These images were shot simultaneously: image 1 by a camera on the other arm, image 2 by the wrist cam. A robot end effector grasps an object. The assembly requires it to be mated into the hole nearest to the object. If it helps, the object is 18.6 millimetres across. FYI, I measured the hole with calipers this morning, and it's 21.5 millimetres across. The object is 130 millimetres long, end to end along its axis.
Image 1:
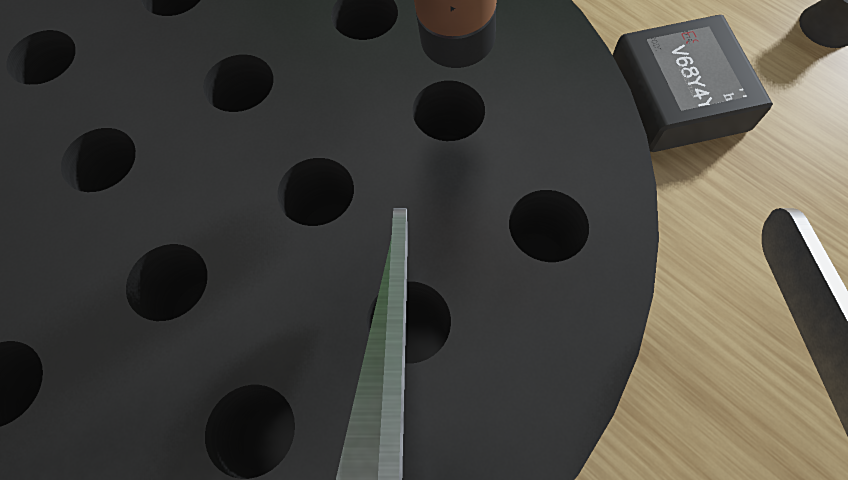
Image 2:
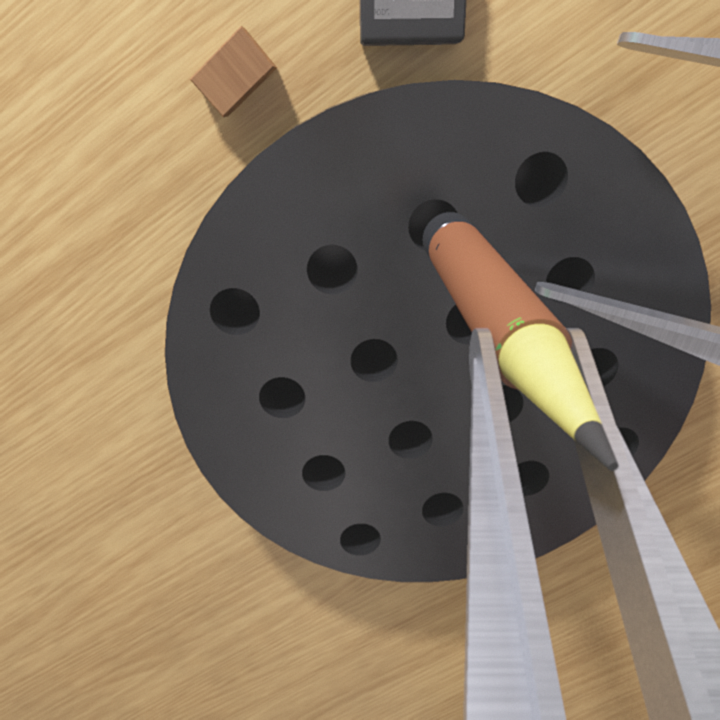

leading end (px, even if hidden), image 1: (458, 38)
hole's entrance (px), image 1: (448, 110)
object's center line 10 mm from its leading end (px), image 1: (456, 11)
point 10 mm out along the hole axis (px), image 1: (449, 89)
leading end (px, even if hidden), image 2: (447, 237)
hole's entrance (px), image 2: (434, 226)
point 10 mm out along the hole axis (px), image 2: (438, 231)
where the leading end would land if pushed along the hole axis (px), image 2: (434, 221)
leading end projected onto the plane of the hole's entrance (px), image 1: (455, 109)

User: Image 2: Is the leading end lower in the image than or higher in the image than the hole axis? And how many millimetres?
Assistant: higher, 2.0 mm

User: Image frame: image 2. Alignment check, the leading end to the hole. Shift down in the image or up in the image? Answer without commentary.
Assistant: down

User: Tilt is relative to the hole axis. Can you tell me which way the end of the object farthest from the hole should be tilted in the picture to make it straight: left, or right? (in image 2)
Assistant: Left

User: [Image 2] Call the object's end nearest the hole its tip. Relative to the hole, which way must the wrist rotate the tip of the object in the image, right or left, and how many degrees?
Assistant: Right, 3 degrees

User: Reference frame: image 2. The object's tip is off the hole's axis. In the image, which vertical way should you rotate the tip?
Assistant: Down

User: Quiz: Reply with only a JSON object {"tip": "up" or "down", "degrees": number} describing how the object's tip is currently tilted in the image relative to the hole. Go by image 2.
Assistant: {"tip": "up", "degrees": 5}

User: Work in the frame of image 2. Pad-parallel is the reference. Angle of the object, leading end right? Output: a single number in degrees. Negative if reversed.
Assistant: -5
